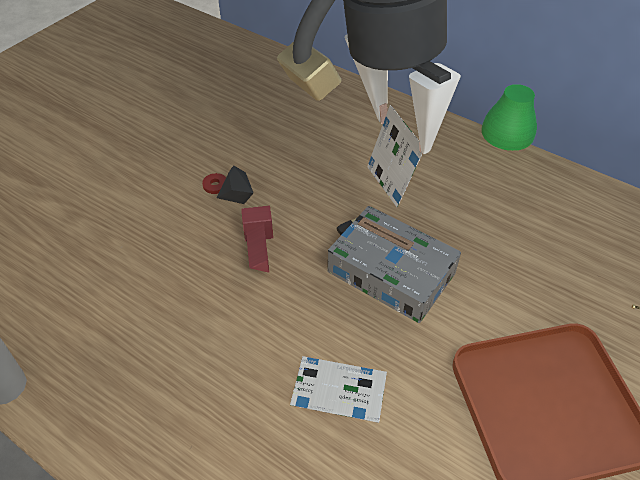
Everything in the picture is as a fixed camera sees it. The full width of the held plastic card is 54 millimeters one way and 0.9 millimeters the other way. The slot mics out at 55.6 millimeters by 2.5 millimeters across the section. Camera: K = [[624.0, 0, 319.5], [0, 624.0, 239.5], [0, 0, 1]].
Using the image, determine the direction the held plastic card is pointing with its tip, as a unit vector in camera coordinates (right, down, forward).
[-0.17, 0.54, 0.82]
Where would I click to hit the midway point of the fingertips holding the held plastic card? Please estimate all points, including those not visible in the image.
(403, 136)
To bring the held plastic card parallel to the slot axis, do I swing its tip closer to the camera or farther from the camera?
Closer
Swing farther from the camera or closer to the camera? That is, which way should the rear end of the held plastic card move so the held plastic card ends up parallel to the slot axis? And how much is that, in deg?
Farther, 5°
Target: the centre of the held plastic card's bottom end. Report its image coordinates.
(382, 186)
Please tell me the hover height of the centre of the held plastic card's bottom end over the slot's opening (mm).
88 mm
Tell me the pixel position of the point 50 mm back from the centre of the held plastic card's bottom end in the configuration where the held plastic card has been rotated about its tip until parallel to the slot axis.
(386, 147)
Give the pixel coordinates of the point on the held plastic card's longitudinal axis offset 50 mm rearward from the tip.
(395, 153)
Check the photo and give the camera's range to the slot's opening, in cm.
69.2 cm
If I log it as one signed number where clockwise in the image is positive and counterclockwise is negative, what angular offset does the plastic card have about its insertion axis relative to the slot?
24°
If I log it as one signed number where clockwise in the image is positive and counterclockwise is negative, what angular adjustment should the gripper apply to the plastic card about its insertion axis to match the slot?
-24°
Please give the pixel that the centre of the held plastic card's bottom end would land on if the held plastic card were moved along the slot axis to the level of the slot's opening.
(375, 244)
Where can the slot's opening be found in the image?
(385, 233)
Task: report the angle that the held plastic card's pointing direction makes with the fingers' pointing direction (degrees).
22°
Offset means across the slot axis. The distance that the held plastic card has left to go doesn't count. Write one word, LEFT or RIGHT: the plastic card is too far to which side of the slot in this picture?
LEFT
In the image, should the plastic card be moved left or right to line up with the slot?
Right
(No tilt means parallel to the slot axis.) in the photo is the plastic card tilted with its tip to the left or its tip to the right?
left
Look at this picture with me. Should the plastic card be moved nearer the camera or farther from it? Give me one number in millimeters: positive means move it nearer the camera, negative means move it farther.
-18 mm
